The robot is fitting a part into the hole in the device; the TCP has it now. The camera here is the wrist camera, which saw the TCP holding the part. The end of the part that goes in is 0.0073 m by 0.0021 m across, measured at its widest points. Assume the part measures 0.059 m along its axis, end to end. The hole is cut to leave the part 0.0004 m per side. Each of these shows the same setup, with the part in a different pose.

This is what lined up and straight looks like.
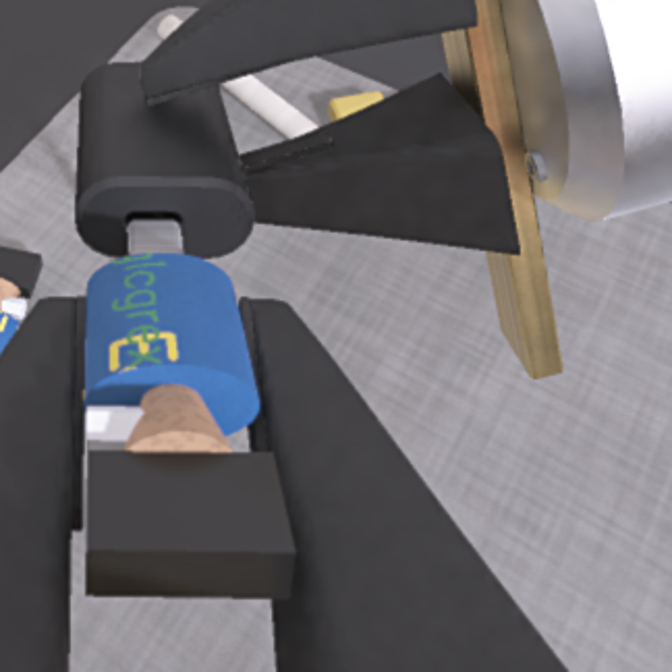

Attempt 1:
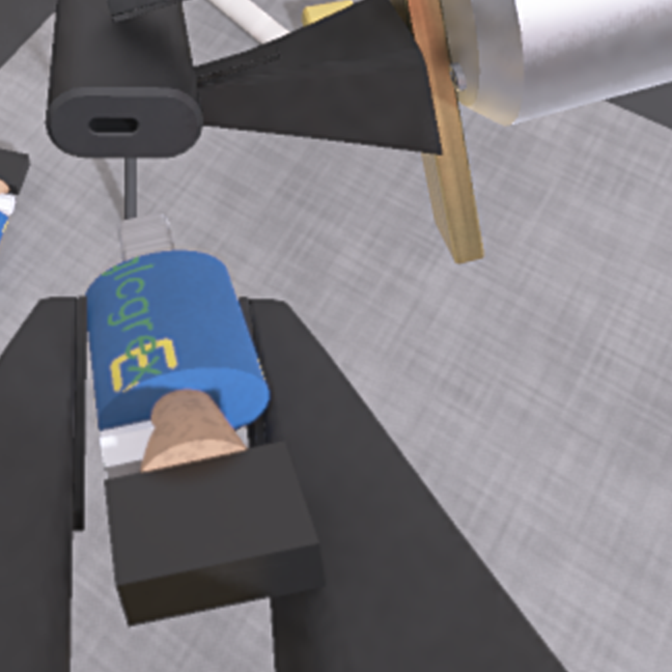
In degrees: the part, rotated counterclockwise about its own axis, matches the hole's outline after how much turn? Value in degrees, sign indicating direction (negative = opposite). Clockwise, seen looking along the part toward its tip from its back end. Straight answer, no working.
-13
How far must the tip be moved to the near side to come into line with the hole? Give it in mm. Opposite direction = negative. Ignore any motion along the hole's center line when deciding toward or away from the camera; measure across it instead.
0.9
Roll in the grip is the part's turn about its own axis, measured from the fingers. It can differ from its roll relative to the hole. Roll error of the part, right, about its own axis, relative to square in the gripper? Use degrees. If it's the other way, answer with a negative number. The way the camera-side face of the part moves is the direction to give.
-13
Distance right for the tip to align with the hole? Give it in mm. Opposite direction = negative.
-3.6
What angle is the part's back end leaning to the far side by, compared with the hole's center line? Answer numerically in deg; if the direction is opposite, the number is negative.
-3
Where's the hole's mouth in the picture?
[113, 126]
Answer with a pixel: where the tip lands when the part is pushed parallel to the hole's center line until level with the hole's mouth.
[135, 130]
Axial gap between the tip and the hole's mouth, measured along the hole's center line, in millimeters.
25.5 mm

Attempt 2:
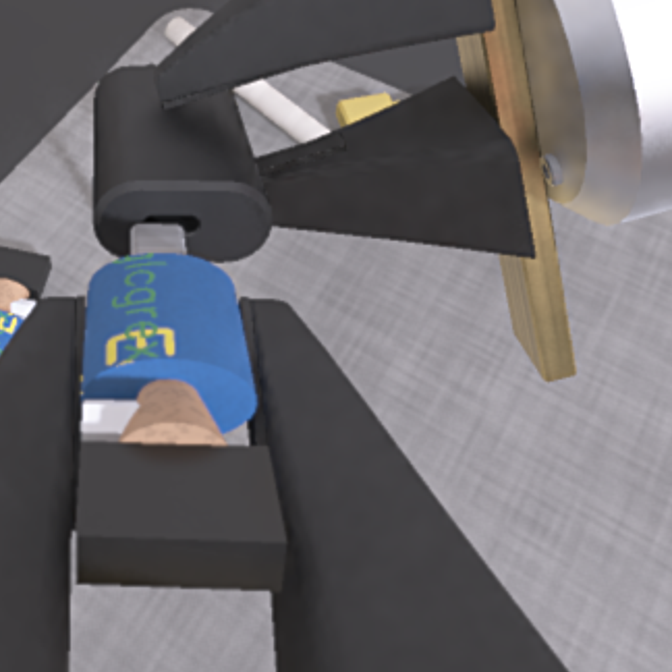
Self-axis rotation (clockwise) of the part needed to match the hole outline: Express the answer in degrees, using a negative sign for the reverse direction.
0
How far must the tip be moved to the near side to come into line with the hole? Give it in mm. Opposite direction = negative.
-0.4
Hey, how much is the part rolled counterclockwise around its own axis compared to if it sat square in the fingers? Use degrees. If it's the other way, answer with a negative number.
0
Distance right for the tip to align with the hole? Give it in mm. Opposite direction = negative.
2.0
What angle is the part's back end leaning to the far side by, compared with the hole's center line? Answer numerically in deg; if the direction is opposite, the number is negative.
-2
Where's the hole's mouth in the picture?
[171, 225]
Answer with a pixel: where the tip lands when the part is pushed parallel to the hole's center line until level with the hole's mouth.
[156, 224]
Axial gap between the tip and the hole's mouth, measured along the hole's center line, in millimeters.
1.7 mm

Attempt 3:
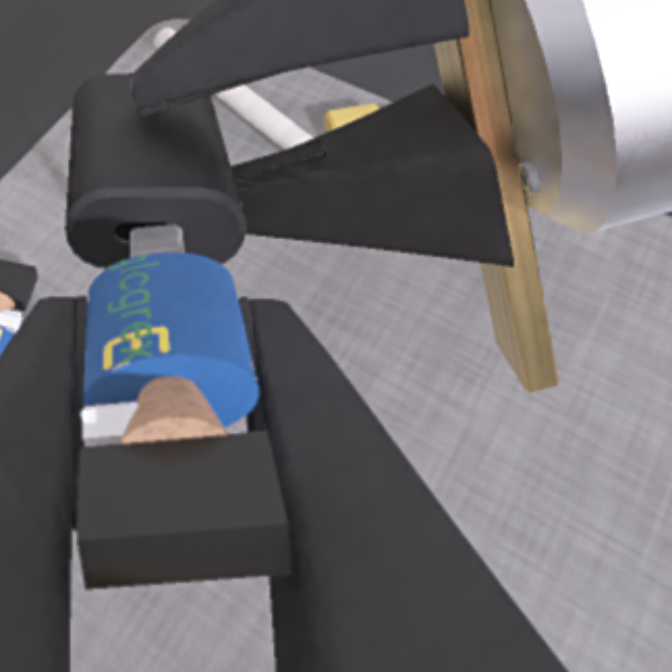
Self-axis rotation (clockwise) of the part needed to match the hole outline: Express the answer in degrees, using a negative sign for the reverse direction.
8
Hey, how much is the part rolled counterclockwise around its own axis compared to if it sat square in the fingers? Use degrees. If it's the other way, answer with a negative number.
8
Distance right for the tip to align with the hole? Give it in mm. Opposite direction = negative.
-1.6
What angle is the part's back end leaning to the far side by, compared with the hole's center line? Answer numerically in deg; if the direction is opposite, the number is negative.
-2
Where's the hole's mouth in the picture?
[143, 232]
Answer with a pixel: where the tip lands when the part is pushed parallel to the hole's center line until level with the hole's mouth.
[155, 232]
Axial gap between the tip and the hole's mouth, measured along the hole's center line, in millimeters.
0.2 mm
